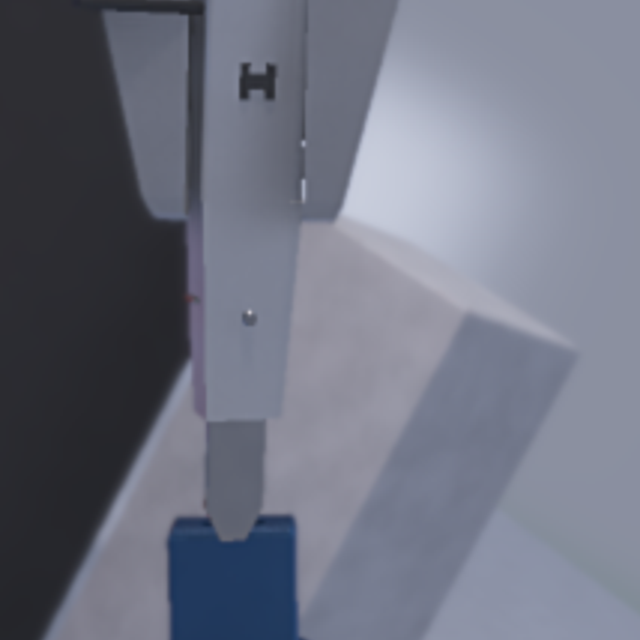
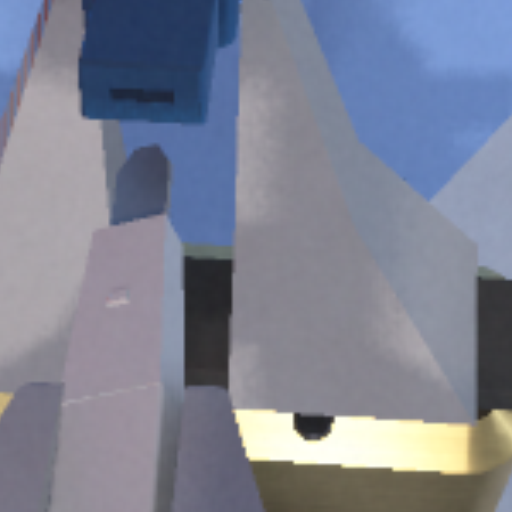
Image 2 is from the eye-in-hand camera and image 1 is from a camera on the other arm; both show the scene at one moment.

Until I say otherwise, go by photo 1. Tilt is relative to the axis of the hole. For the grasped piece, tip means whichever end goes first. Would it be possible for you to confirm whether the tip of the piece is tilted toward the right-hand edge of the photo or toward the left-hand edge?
It is tilted toward the left-hand edge.
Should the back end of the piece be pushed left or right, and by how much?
Left, 3°
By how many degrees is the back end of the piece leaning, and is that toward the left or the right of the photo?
3°, toward the right.
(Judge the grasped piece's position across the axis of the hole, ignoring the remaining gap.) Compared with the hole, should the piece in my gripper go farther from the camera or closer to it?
It should go farther from the camera.
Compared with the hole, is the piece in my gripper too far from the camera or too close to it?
It's too close to the camera.
